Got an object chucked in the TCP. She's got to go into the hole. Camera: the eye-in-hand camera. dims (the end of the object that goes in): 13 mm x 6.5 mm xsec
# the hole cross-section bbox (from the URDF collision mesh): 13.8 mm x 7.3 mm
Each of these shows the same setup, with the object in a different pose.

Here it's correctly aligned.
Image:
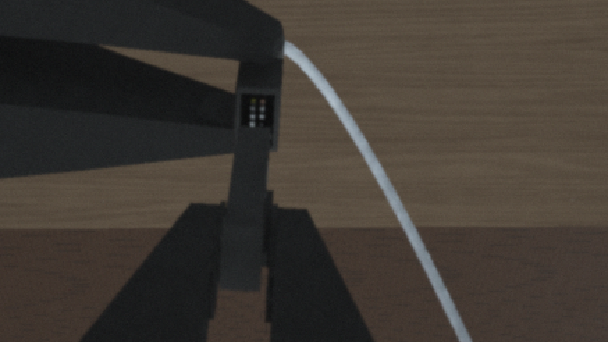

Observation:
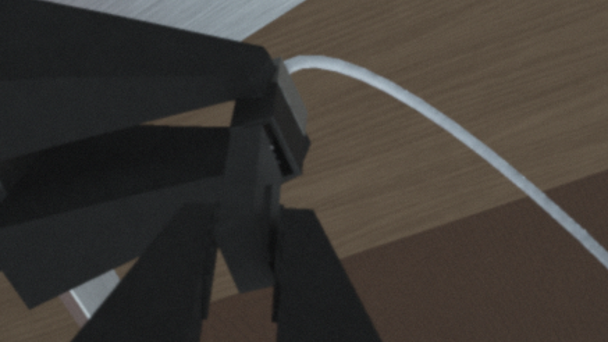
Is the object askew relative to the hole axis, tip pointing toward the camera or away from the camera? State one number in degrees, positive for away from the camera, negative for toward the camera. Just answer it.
+1

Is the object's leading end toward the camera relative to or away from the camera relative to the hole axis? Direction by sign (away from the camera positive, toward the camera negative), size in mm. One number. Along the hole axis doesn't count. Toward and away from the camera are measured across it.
-2.9

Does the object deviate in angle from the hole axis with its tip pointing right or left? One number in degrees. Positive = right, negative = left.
-2

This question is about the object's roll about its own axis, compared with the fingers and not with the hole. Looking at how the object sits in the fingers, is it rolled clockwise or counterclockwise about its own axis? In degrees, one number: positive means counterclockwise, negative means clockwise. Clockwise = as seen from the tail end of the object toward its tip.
+21

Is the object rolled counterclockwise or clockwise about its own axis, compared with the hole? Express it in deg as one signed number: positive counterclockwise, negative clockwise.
-5

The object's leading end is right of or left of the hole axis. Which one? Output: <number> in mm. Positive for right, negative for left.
-1.9
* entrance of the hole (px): [266, 153]
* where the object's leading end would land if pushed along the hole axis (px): [258, 141]
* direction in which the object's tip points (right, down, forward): [-0.01, -0.41, 0.91]

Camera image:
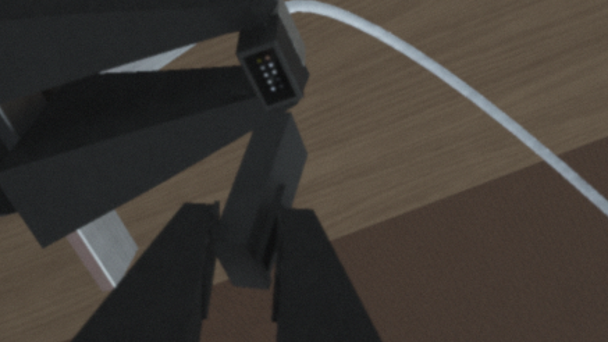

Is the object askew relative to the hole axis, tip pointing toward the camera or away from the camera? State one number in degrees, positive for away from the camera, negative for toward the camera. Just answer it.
-18

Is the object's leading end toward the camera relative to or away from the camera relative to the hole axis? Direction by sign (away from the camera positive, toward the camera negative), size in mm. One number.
-2.2

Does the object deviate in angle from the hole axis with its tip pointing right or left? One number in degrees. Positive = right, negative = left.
+12

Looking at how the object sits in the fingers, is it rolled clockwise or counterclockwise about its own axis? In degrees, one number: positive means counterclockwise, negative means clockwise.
+18

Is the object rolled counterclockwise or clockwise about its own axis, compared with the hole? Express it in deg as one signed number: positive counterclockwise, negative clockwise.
-10

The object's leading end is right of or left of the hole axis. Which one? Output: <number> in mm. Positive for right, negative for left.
+4.0
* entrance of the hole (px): [270, 77]
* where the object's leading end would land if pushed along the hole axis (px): [288, 69]
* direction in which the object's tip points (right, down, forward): [0.23, -0.64, 0.73]
